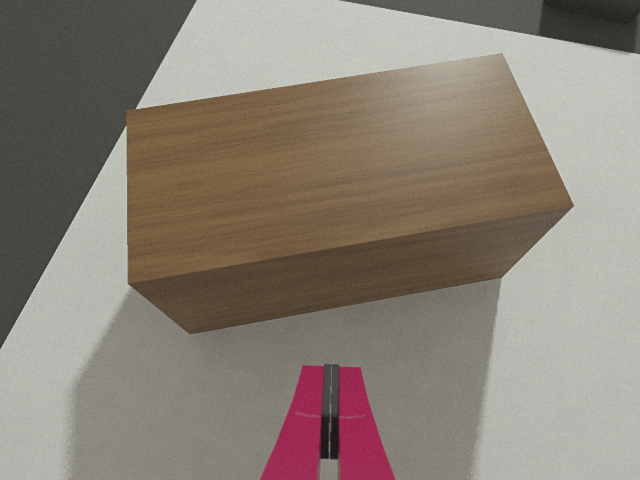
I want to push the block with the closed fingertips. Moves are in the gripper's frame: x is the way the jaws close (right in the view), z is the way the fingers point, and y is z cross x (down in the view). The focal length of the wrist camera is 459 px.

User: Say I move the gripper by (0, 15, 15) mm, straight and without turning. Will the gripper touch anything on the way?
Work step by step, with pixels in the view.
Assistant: Path of the gripper's tip: (331, 383) to (330, 391)
Height above the table: 41 mm to 20 mm
Nothing is in the way.
Answer: No

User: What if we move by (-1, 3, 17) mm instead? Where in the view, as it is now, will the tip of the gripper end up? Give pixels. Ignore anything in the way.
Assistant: (329, 358)

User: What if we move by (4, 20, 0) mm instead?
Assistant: (344, 439)

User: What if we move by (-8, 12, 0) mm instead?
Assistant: (301, 416)

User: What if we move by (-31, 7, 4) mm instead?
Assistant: (228, 391)
